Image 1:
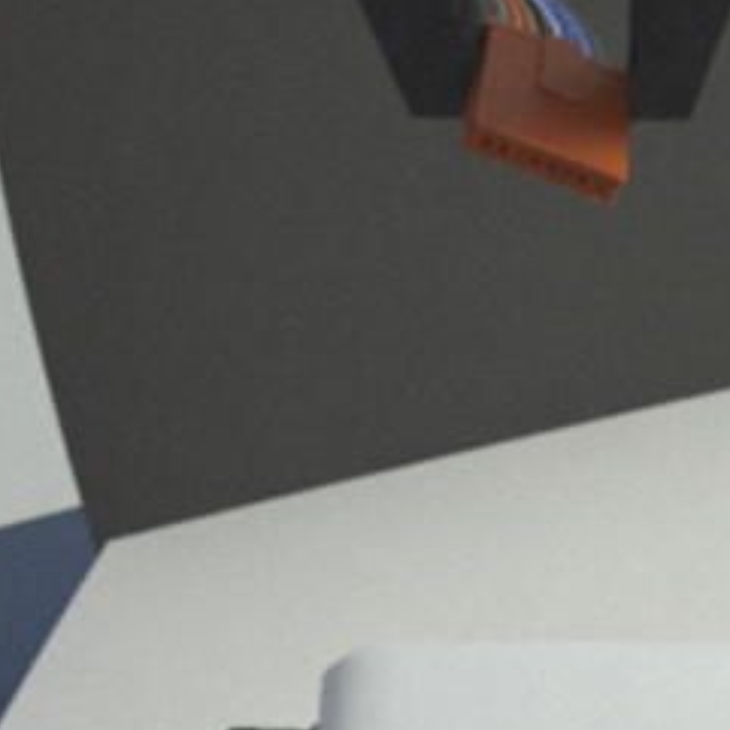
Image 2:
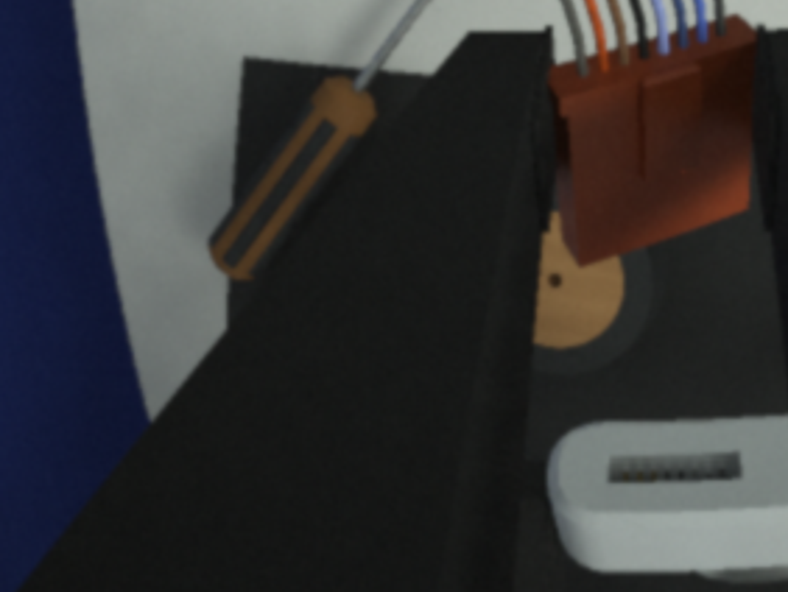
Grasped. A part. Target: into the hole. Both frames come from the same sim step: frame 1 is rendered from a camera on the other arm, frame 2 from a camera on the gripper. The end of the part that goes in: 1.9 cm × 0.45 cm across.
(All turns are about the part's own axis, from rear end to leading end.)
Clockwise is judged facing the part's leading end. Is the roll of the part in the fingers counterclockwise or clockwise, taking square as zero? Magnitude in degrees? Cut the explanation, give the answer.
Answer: Clockwise, 27°
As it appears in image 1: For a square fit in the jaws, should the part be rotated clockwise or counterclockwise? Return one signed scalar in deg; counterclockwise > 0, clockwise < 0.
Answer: 27
